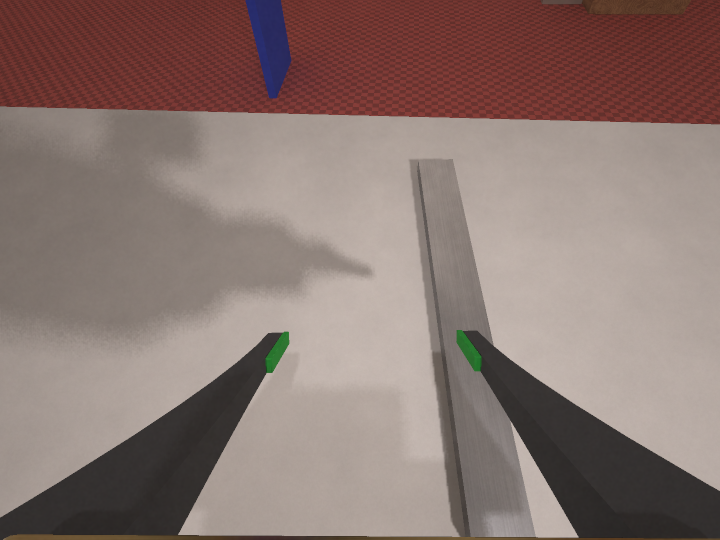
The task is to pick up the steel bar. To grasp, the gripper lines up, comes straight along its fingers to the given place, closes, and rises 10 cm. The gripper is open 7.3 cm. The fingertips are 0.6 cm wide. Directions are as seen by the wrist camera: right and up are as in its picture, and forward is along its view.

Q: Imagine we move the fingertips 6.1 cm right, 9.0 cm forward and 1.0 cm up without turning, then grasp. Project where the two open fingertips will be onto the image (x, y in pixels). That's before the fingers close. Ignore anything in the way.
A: [403, 299] and [512, 298]

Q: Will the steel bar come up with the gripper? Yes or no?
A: Yes
